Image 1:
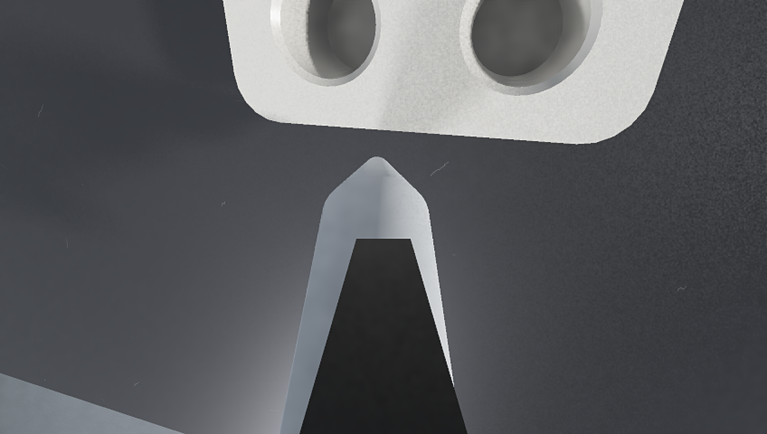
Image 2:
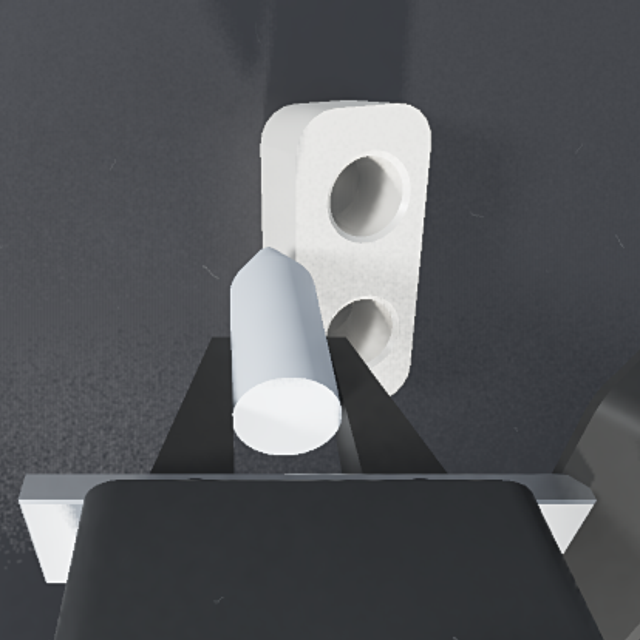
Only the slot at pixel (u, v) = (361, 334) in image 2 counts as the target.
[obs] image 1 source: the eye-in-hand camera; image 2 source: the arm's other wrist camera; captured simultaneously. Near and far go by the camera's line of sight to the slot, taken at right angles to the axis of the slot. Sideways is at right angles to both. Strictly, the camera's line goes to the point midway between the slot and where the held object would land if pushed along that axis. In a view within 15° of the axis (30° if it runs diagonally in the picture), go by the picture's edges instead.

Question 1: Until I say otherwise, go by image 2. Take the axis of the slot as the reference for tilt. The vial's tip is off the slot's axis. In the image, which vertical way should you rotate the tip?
Down

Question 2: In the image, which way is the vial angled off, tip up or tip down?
Tip up

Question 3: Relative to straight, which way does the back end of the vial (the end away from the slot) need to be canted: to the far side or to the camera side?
Far side

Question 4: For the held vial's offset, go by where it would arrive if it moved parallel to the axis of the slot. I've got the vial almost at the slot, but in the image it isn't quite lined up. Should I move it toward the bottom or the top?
bottom

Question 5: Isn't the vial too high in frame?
Yes

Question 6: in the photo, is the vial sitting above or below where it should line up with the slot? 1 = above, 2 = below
1

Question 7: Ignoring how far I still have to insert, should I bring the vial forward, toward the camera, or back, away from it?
I should bring it back.

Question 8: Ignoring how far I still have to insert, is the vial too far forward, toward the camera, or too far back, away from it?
It's too far forward.
